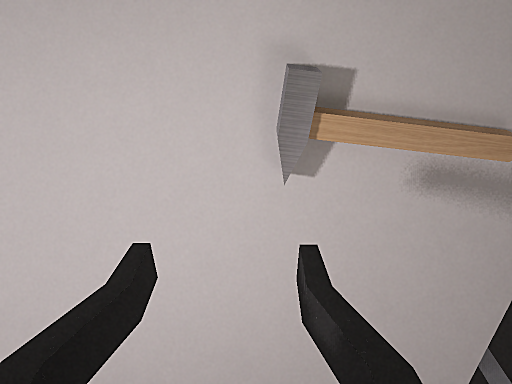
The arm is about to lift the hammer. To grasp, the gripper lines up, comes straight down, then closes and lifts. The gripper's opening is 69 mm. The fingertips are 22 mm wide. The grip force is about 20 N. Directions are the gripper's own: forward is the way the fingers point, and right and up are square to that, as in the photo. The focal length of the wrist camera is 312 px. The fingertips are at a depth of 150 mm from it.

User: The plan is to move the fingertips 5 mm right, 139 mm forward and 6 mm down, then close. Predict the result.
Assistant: A finger hits the hammer on the way in.

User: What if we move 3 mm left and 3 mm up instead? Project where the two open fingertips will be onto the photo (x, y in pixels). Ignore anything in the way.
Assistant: (147, 257) and (292, 258)

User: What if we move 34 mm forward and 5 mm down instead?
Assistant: (172, 226) and (291, 227)

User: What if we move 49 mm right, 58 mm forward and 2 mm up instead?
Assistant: (257, 196) and (366, 196)

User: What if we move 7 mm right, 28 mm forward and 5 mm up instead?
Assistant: (181, 219) and (306, 220)
